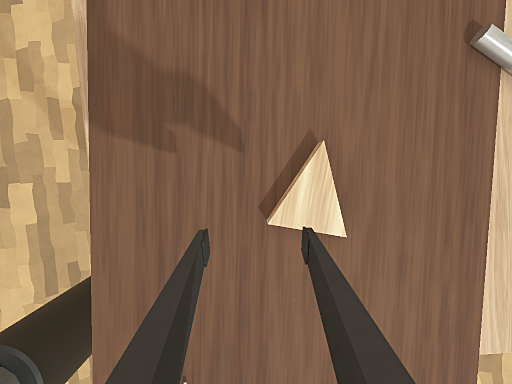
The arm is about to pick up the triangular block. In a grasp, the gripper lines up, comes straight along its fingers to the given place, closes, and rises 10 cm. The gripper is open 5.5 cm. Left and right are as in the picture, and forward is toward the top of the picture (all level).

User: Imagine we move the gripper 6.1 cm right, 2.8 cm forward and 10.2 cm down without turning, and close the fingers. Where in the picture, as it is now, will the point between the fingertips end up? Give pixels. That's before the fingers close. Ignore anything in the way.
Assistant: (319, 185)

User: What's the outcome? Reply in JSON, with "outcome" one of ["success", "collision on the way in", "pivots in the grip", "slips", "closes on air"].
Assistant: {"outcome": "collision on the way in"}

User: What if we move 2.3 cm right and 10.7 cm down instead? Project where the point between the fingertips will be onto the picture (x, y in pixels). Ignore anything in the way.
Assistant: (278, 213)

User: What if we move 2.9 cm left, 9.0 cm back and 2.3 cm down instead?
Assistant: (213, 359)

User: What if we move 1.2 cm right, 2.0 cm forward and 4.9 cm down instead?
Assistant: (271, 199)

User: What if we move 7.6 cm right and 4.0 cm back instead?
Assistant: (381, 304)
